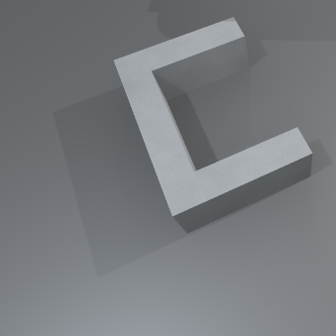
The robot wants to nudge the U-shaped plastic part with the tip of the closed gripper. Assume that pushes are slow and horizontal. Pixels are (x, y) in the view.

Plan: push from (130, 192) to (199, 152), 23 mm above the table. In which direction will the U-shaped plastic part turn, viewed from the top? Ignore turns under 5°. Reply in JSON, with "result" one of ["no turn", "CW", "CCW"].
{"result": "CCW"}
